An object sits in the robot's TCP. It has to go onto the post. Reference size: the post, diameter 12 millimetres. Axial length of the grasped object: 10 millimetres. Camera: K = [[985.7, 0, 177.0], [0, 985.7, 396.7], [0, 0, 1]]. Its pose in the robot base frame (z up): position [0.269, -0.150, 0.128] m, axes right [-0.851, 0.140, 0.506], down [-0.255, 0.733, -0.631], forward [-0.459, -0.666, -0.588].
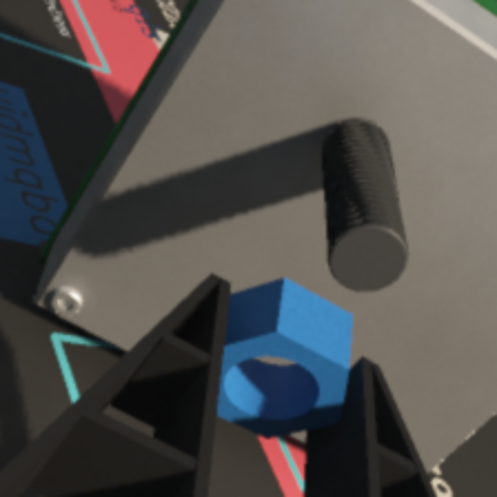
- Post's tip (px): (368, 260)
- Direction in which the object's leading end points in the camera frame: [0.16, -0.76, 0.63]
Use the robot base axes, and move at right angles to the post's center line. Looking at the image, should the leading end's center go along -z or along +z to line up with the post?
+z
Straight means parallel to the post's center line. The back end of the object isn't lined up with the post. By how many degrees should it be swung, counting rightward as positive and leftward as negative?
+6°
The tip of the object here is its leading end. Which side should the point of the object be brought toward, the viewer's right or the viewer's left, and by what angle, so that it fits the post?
The viewer's left, 6°
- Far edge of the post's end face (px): (368, 293)
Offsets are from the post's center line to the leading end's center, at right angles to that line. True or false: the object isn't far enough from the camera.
False
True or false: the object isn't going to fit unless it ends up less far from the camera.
True
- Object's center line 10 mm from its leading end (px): (271, 387)
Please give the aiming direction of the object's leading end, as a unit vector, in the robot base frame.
[-0.23, -0.95, 0.19]
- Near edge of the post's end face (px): (367, 226)
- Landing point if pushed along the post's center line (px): (279, 280)
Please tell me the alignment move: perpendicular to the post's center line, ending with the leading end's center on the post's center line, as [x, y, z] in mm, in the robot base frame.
[-8.4, 2.3, 10.0]
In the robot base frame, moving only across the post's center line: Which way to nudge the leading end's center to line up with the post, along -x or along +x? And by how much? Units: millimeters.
8.4 mm -x
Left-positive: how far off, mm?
13.1 mm
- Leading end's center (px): (279, 333)
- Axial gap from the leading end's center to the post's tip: 13.5 mm
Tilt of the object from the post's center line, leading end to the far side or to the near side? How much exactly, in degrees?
10 deg to the near side
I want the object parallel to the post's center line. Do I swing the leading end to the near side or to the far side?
Far side
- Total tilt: 11 deg
